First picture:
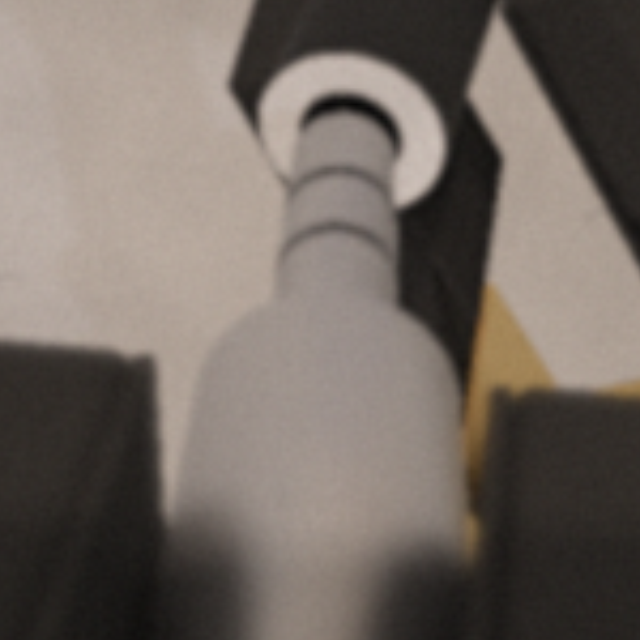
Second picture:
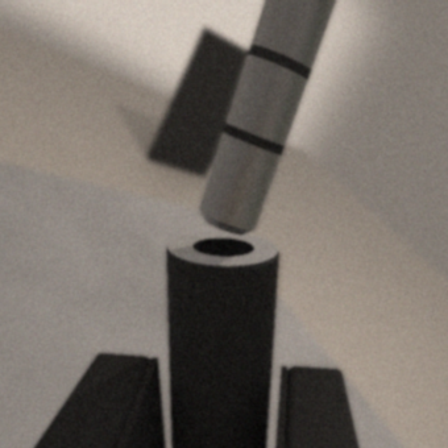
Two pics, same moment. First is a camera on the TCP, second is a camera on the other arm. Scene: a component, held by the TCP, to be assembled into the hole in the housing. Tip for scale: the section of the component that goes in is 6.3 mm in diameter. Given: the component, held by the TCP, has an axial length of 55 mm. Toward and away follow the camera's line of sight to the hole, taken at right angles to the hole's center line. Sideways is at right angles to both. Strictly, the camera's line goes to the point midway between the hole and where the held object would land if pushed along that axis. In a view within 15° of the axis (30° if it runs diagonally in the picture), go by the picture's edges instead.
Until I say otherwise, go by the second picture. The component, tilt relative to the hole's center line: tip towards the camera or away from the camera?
towards

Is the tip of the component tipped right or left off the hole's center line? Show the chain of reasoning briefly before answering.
Tip at (224, 226)
20 mm back along its center line: (290, 31)
If it were straight, that would be at (229, 12)
The difference has a component of 62.9 px right
At about 10.78 px/mm, that's 62.9 / 10.78 = 5.8 mm
Its back end leans asin(5.8 / 20) = 17° that way, so its tip points left
So: left

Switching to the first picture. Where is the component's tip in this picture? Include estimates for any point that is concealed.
(343, 156)

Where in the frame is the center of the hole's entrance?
(351, 135)

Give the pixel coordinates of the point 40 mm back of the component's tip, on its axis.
(319, 535)

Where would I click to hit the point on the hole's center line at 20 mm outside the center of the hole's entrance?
(264, 344)

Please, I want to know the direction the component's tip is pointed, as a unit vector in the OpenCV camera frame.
[-0.06, -0.44, 0.90]

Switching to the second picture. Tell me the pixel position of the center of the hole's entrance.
(223, 247)

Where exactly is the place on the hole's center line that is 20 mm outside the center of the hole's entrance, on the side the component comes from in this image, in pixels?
(227, 40)

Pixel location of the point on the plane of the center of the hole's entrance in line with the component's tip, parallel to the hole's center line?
(224, 247)

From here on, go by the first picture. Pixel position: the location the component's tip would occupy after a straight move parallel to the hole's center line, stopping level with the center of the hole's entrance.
(352, 135)
